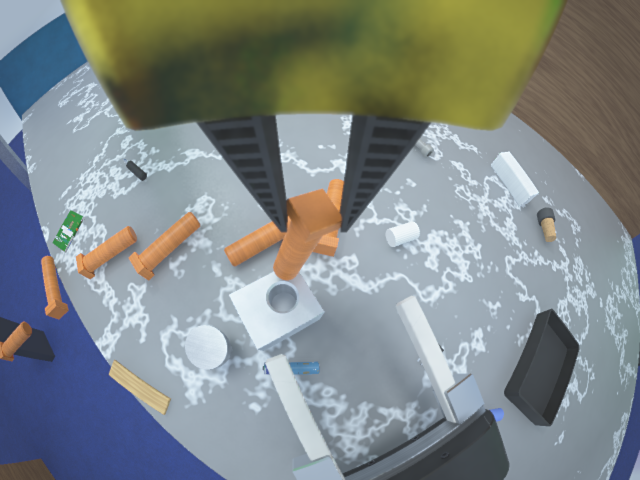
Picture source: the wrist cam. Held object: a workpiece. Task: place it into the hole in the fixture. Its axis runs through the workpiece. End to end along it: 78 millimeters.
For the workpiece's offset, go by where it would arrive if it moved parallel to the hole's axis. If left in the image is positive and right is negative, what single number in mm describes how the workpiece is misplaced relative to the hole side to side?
-4.9 mm

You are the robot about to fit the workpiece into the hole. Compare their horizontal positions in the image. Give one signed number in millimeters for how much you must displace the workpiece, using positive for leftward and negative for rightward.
+4.9 mm

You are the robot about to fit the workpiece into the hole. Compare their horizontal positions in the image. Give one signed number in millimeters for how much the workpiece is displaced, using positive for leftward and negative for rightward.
-4.9 mm

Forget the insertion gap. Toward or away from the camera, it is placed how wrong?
Too far away from the camera

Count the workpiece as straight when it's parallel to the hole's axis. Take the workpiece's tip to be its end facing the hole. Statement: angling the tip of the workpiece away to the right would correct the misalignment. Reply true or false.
true

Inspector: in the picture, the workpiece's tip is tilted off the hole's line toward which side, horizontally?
Left

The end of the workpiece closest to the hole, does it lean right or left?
It leans left.
